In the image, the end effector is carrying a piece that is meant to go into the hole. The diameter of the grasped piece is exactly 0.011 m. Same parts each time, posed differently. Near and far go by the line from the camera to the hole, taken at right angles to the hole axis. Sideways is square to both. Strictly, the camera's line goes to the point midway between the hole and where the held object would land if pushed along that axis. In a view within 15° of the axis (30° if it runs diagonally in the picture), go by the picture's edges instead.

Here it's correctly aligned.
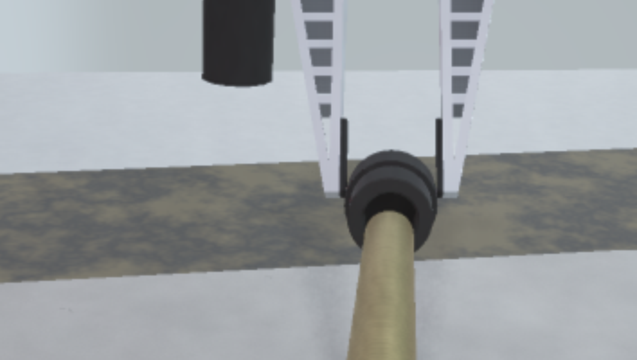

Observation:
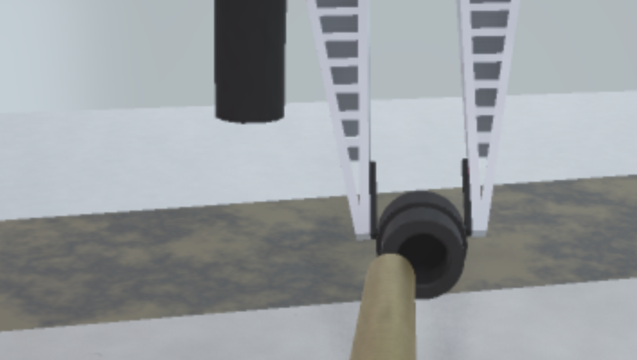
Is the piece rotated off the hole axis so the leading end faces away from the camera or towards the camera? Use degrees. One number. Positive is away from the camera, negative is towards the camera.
+5
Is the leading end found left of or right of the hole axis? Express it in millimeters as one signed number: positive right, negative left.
-7.6
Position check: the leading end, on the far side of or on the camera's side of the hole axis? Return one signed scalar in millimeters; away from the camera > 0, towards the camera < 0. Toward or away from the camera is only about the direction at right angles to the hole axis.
-0.6
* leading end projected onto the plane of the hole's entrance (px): (391, 258)

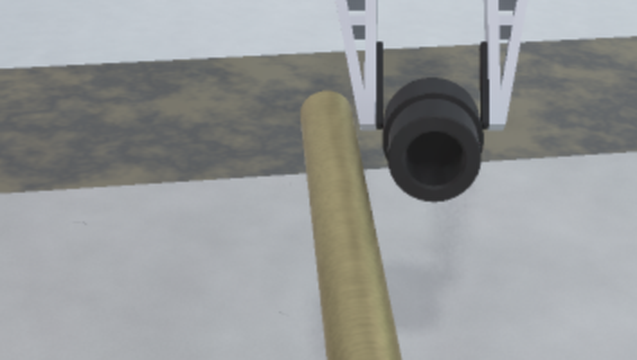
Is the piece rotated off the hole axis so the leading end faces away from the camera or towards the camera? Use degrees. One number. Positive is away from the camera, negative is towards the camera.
-12
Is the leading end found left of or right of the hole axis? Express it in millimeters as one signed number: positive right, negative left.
-24.1
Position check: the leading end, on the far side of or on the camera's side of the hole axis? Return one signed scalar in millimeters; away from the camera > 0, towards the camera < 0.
-9.4
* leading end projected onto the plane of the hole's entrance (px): (326, 111)

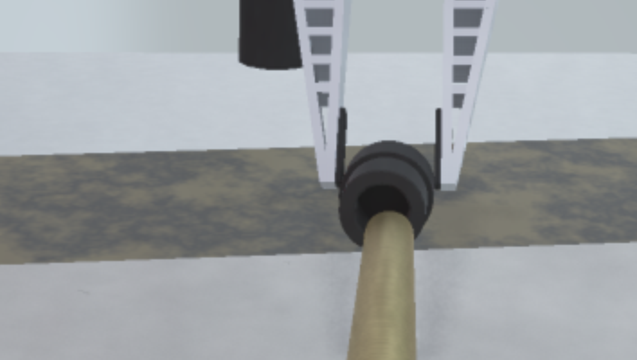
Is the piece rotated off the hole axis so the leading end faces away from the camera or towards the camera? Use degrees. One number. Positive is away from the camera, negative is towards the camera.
+2
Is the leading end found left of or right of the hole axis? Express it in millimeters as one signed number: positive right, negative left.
+2.9
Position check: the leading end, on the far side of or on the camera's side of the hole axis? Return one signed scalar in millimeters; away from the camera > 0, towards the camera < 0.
+2.1
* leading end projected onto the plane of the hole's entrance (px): (391, 223)

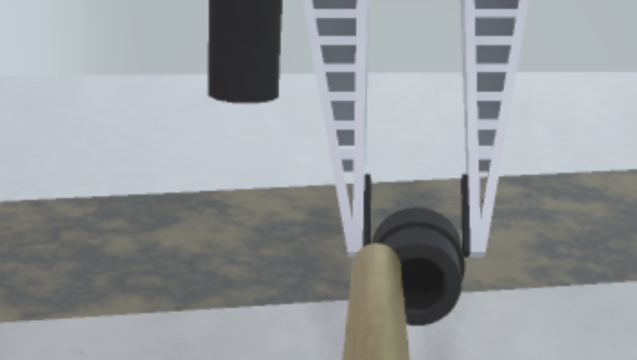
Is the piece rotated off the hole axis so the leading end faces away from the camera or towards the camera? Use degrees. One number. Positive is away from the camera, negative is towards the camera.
+5
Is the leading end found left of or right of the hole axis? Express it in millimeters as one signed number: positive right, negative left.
-9.6
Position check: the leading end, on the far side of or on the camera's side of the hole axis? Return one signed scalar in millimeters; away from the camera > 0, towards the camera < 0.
-5.0
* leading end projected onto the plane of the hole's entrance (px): (376, 263)

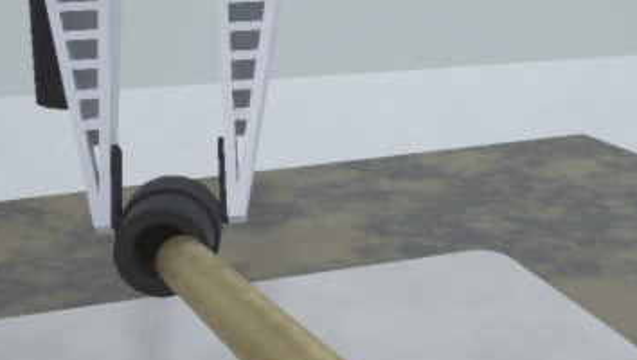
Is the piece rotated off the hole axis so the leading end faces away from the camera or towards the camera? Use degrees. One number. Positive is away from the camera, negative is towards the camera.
+9
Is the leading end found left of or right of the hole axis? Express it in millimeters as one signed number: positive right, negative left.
+4.3
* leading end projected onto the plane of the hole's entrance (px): (182, 255)

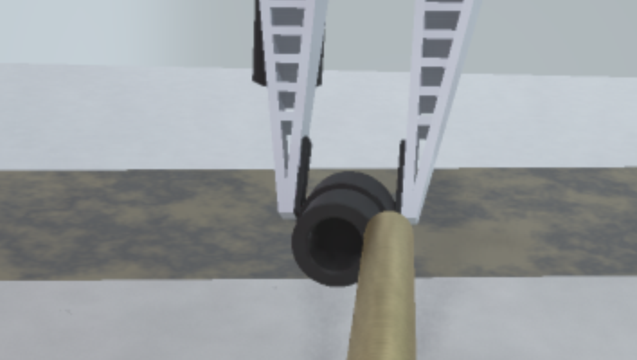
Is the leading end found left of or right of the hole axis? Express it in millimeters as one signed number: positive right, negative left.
+10.1
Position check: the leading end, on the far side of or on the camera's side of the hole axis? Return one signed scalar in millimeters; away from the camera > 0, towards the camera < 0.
-8.1
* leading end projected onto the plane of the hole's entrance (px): (389, 233)
